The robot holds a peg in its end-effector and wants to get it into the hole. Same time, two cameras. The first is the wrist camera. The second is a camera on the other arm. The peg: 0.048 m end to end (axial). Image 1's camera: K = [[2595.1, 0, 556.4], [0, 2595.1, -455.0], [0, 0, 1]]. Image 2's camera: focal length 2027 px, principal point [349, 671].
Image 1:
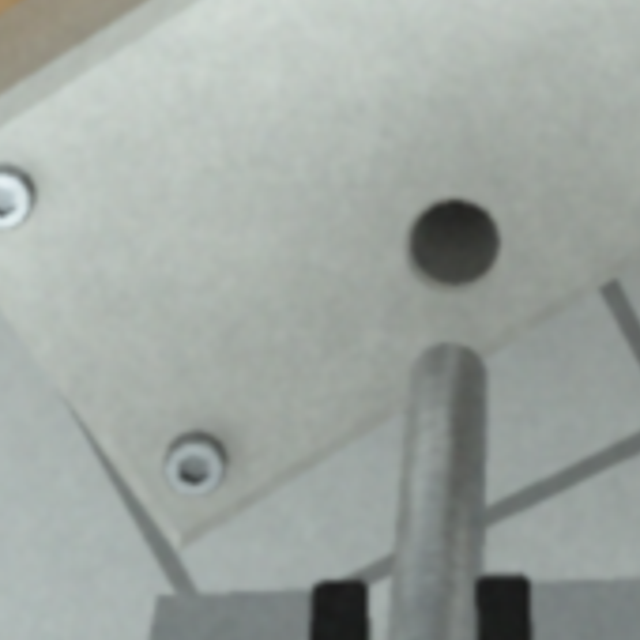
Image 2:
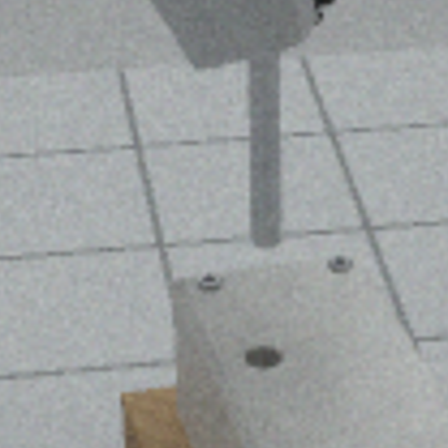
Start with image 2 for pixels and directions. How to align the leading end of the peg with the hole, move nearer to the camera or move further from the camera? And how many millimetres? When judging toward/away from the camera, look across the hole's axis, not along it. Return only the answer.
0 mm
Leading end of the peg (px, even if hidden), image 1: [448, 375]
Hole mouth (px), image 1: [455, 245]
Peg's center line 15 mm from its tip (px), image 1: [441, 503]
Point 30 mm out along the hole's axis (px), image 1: [449, 462]
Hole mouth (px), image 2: [263, 356]
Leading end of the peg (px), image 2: [266, 243]
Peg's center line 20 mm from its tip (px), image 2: [264, 124]
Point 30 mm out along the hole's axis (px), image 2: [260, 190]
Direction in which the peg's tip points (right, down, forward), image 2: [-0.02, 0.75, 0.66]
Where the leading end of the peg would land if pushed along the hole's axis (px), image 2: [267, 356]
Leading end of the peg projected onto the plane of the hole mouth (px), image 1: [453, 234]
